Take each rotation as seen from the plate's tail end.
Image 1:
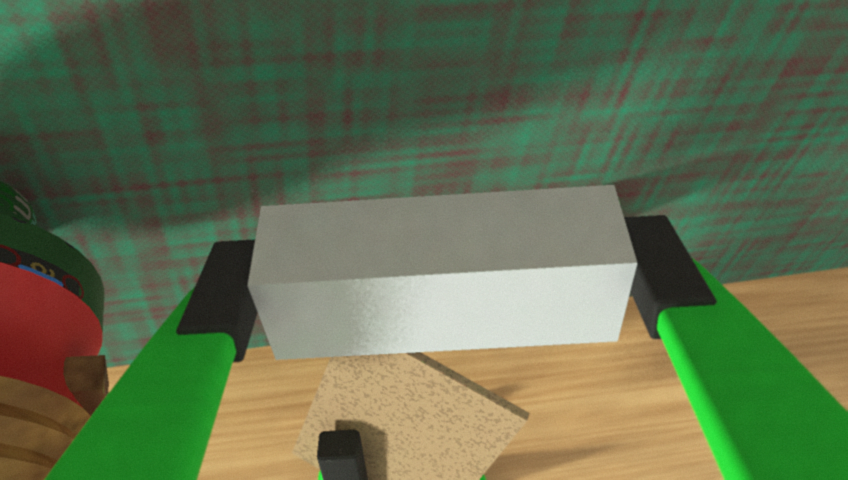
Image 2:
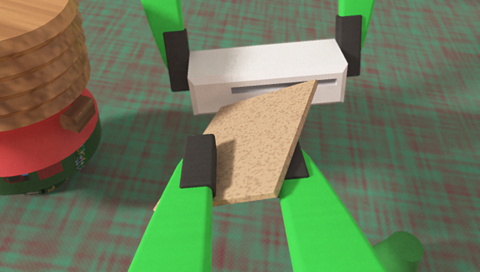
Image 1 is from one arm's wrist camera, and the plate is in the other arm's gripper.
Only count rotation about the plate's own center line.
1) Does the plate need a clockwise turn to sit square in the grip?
Yes
